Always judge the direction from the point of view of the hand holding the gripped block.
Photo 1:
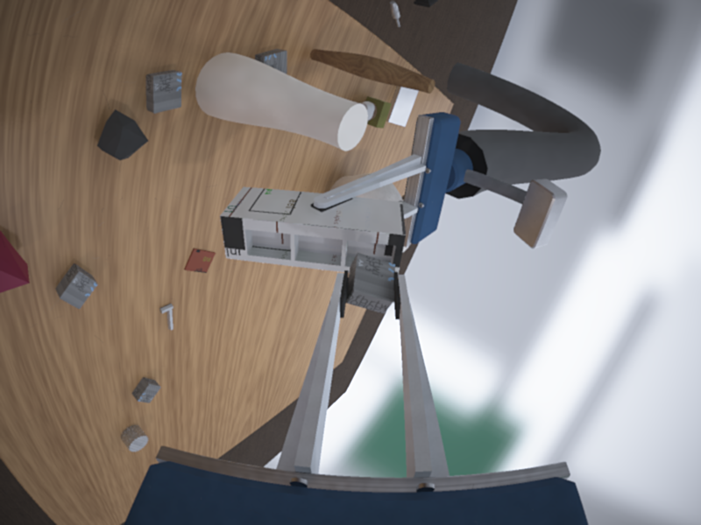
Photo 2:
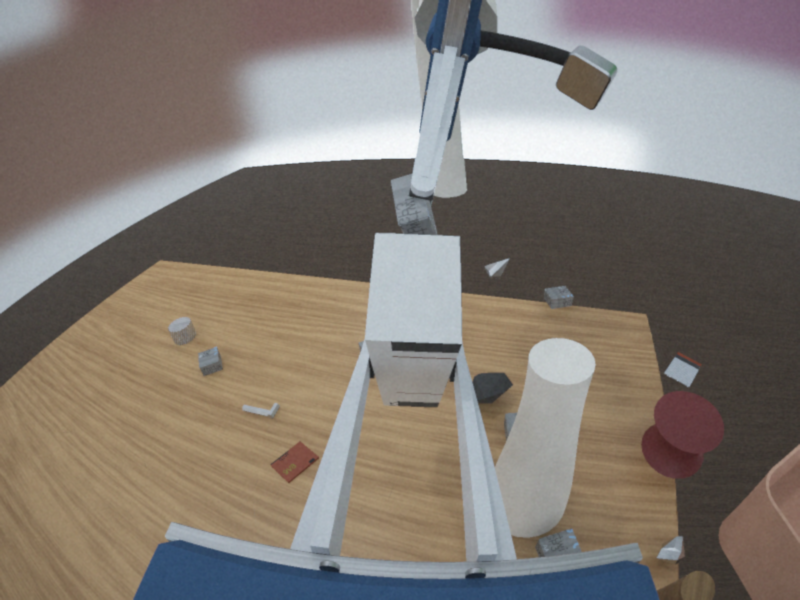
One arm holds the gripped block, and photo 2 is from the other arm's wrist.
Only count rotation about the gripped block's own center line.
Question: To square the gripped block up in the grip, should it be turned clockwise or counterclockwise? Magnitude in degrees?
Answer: 21° counterclockwise
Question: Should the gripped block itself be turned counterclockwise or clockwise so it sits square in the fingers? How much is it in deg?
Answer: 21° counterclockwise
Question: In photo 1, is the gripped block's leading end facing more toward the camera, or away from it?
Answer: away
